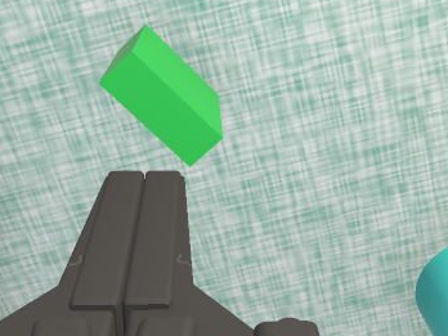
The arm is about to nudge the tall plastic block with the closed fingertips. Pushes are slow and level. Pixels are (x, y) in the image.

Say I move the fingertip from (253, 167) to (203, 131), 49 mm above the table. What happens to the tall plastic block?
It slides along with almost no turn.
